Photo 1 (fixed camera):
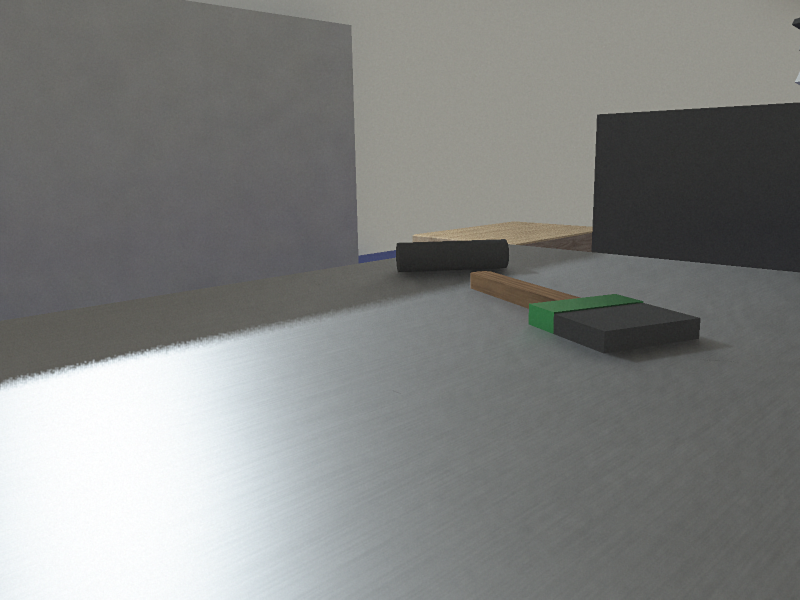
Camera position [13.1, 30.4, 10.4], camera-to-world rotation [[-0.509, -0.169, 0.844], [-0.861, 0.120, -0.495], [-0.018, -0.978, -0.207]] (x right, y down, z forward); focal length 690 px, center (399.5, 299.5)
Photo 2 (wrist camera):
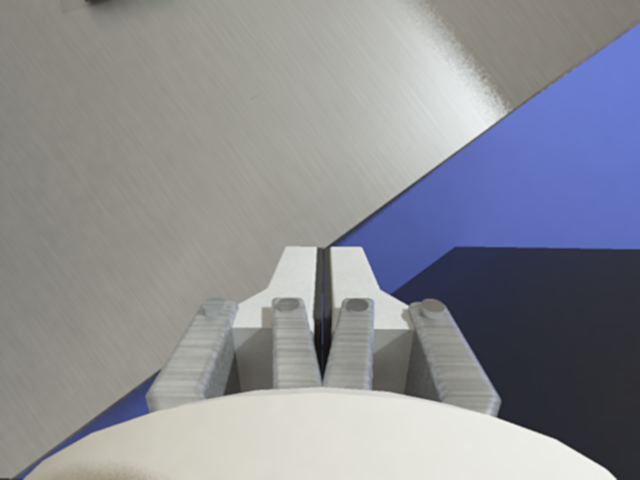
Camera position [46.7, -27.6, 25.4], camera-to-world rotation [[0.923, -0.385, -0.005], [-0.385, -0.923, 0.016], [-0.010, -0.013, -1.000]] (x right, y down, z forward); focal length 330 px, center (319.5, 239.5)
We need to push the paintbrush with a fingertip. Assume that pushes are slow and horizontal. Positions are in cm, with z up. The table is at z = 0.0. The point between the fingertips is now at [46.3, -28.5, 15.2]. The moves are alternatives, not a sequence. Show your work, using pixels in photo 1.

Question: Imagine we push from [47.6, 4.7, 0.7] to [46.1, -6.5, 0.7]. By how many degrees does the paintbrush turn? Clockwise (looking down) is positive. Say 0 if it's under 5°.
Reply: Center of mass: [574, 309]
Path: [474, 309] to [617, 293]
Looking along the push, its line passes 2.7 cm left of the center of mass.
Pushing on the left turns it clockwise.
Answer: 48

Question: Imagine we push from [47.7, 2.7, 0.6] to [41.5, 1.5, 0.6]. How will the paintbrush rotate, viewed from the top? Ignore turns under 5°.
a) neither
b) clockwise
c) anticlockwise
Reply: Center of mass: [574, 309]
Path: [497, 306] to [580, 322]
Looking along the push, its line passes 2.6 cm right of the center of mass.
Pushing on the right turns it counterclockwise.
Answer: c
